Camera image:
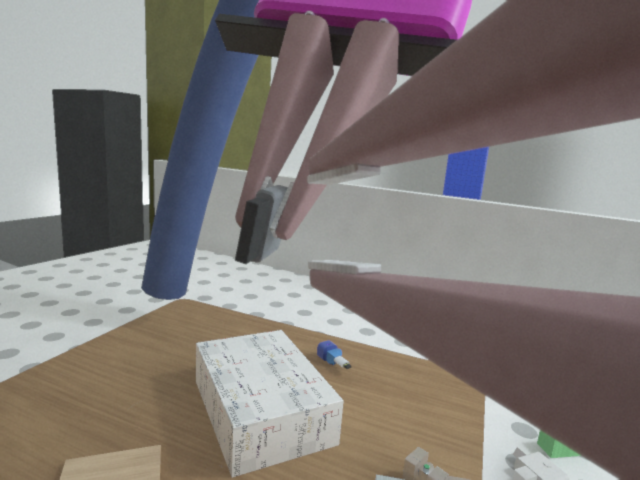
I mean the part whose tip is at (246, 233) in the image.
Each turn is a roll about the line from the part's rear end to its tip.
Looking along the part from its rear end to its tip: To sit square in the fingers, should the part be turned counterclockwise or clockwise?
Clockwise
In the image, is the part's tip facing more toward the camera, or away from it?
Toward
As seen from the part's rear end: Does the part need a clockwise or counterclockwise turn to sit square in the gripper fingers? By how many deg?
4 degrees clockwise
